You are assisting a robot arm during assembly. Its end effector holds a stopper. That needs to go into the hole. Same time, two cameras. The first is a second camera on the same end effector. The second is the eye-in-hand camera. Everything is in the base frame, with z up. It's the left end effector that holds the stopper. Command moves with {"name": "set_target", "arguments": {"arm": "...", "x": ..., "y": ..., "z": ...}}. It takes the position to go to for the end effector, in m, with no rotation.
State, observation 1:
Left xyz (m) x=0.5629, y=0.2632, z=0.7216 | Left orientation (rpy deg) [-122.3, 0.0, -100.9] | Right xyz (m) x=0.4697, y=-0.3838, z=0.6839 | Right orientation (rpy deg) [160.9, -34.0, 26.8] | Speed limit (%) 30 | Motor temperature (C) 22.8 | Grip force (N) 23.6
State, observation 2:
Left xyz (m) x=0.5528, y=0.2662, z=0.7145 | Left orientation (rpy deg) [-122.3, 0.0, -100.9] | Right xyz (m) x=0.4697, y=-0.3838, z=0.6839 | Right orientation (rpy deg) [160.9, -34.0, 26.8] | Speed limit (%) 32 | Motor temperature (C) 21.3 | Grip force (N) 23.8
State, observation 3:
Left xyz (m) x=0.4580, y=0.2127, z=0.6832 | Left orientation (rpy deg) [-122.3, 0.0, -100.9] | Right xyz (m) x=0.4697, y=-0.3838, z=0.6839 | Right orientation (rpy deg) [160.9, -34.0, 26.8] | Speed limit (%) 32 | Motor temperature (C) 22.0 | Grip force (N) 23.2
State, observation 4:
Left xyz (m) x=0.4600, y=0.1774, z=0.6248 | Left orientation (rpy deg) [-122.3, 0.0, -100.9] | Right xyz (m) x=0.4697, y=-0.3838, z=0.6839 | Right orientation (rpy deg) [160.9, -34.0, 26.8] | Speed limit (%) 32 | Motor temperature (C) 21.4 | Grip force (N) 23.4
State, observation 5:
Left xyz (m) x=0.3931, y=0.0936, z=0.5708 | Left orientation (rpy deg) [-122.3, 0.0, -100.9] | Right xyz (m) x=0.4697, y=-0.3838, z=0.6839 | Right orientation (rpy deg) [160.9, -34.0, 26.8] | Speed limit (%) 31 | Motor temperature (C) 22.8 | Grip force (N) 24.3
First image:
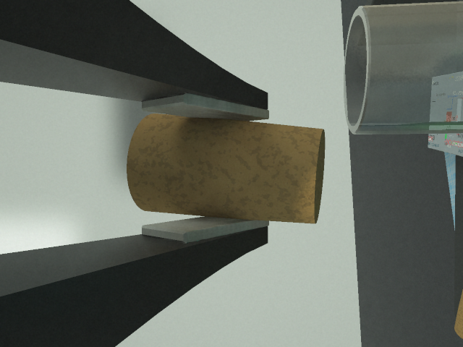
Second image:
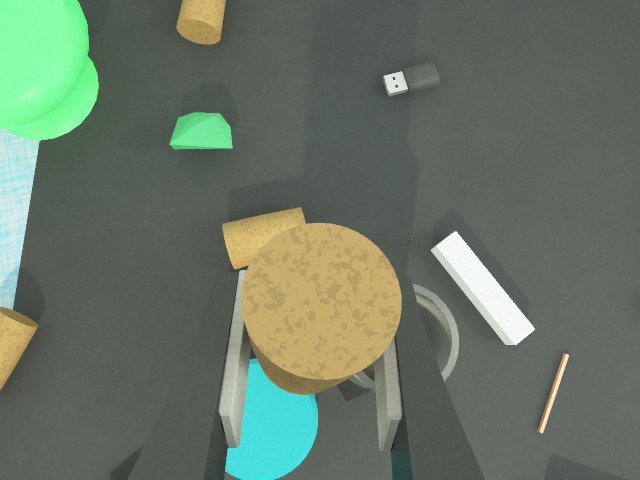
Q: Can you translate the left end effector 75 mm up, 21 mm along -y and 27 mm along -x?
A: {"name": "set_target", "arguments": {"arm": "left", "x": 0.3661, "y": 0.0726, "z": 0.6458}}
